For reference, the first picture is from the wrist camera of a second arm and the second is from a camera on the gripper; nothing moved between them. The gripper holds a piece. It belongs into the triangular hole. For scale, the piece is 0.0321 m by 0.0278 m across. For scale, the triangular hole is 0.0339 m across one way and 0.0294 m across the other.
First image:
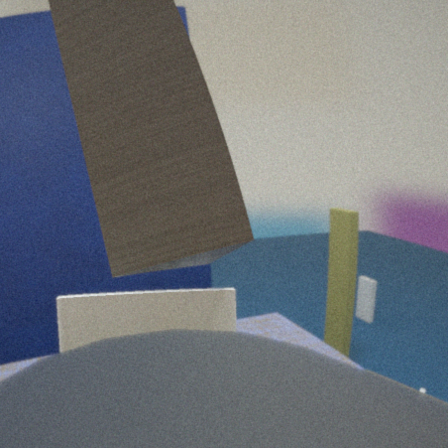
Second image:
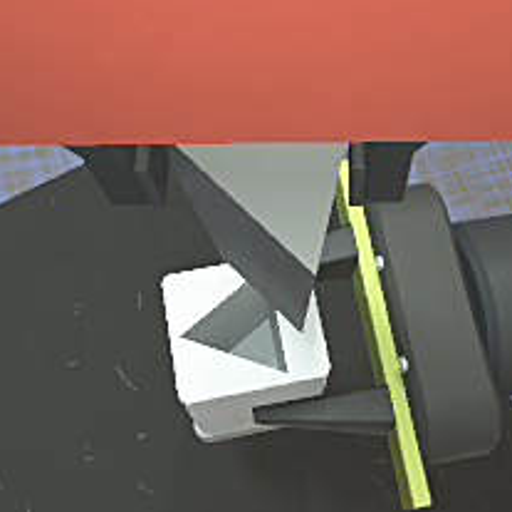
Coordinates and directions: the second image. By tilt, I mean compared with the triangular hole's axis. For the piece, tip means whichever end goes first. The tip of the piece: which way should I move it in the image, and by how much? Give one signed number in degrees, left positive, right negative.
2°
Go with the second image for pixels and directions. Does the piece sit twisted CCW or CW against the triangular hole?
It sits twisted 25° CW.
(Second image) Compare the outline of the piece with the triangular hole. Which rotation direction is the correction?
Counterclockwise
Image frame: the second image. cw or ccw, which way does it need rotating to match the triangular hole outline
ccw
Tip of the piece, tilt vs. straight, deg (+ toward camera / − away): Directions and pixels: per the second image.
-11°
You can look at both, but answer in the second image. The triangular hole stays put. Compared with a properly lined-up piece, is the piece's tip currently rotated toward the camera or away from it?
The tip is rotated 11° away from the camera.
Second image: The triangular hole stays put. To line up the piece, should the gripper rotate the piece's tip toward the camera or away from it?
Rotate the tip 11° toward the camera.
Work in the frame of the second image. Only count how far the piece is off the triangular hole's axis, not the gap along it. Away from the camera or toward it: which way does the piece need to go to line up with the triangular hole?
toward
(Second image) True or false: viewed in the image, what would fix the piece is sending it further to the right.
False
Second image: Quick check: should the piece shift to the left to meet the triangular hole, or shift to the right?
It should shift to the left.
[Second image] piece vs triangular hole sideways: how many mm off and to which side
12.3 mm, right
